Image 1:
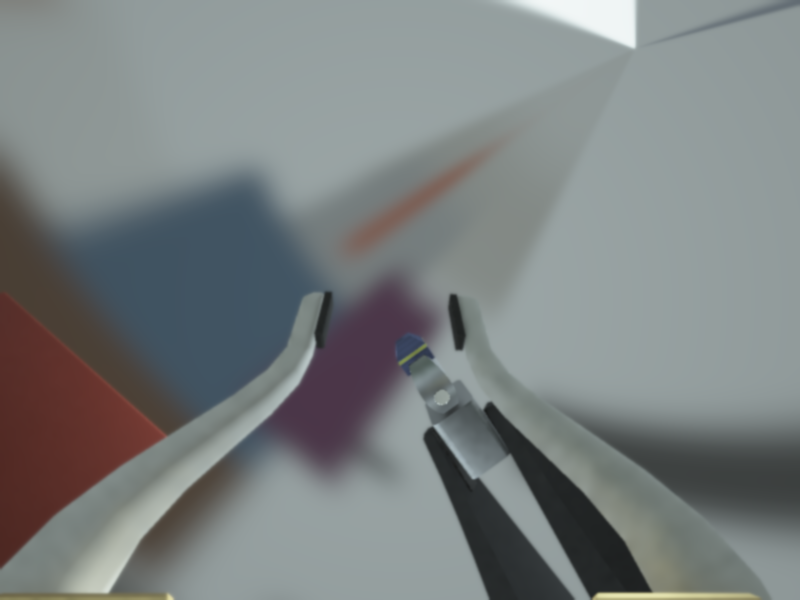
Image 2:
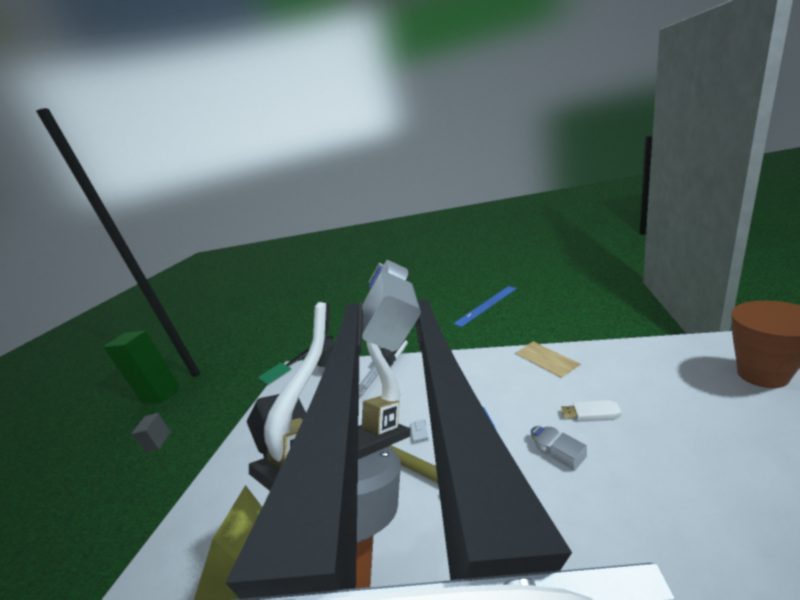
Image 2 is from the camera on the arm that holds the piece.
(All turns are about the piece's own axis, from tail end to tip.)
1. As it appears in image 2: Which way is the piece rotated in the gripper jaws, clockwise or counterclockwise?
clockwise
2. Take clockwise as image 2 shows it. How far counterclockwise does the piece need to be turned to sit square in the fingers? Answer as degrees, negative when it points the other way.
30.6
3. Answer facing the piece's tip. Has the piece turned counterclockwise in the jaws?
yes
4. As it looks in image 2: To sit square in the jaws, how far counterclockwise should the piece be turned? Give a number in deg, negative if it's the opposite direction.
30.6
